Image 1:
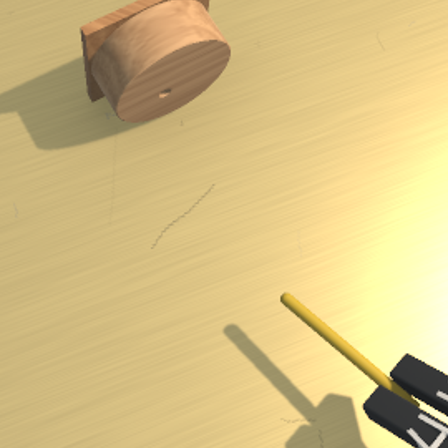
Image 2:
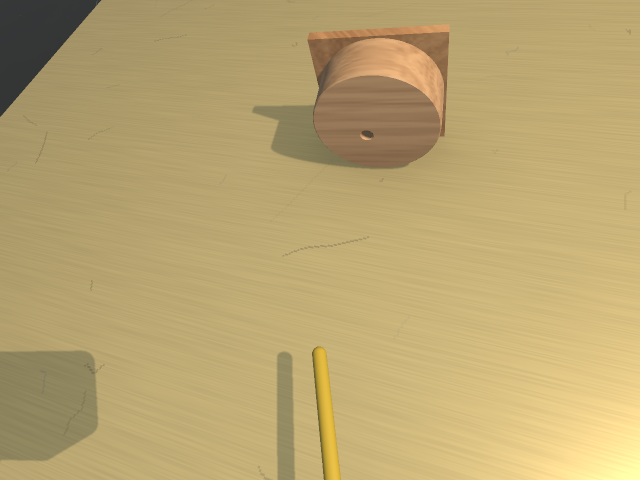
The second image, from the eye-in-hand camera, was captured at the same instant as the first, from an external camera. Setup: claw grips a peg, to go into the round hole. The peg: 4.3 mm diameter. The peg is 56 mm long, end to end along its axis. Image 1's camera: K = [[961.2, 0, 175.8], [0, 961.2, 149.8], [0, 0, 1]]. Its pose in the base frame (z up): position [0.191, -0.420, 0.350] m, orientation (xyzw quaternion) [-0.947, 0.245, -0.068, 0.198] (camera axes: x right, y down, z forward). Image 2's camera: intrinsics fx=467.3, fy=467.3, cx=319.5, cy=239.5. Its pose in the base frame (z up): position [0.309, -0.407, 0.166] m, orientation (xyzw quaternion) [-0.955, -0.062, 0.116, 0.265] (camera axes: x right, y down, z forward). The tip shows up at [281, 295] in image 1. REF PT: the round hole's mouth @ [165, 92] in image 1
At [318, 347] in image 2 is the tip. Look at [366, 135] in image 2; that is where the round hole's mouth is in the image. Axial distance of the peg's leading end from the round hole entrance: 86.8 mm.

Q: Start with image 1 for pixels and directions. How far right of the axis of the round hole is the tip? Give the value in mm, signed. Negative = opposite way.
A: -2.7
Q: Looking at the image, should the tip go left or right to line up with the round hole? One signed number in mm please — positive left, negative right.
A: -2.7
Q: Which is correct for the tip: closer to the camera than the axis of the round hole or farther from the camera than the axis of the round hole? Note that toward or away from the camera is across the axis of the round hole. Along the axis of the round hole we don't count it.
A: closer
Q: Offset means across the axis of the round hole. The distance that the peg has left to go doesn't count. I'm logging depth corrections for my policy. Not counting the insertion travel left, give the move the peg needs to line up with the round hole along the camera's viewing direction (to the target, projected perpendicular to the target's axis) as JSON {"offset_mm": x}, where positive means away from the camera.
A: {"offset_mm": 1.9}
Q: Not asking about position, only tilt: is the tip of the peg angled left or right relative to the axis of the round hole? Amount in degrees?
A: 18 degrees left
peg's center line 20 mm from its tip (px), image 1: [327, 334]
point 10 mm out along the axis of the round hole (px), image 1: [178, 114]
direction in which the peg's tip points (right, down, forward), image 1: [-0.73, -0.60, 0.34]
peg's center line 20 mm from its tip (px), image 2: [325, 414]
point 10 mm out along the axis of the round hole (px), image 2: [363, 154]
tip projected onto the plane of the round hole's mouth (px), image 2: [358, 133]
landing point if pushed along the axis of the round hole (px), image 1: [157, 95]
